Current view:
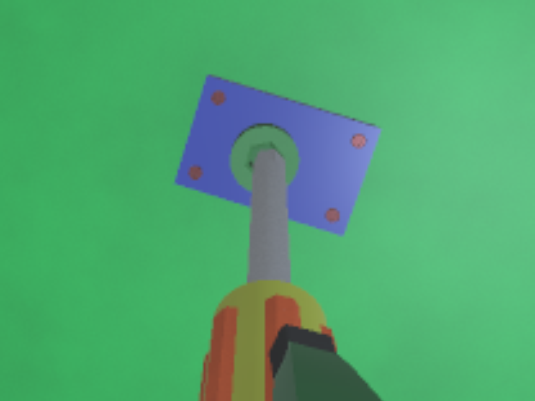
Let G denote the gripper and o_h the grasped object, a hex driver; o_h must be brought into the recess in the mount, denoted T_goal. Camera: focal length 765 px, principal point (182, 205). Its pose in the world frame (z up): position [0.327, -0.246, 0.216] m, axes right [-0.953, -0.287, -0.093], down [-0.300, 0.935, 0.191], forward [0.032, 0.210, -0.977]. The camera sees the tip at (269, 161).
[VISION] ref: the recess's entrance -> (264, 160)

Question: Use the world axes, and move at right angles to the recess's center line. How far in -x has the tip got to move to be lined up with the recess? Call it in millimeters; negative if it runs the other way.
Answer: -1.3
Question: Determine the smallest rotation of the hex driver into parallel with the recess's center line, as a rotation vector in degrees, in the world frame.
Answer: [14, 3, 0]
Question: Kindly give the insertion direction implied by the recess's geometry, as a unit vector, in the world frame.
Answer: [0.00, 0.00, -1.00]
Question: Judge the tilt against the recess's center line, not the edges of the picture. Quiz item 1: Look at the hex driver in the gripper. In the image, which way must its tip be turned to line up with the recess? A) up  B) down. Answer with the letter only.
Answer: B
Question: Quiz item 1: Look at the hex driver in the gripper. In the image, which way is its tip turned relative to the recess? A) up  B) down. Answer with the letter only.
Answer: A
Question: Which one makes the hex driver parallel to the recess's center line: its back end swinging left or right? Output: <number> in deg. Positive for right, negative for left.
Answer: 1
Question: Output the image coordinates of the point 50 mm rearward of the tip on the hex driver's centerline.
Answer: (269, 241)
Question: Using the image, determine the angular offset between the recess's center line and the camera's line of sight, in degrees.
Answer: 8 degrees
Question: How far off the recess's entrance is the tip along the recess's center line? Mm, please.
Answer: Can't tell exactly from nearly end-on: about 0 to 10 mm. A side view would settle it.
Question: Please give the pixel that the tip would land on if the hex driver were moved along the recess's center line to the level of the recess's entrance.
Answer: (269, 161)
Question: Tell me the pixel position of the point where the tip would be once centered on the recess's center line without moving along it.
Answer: (264, 161)
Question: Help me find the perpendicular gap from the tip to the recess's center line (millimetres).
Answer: 1.3 mm
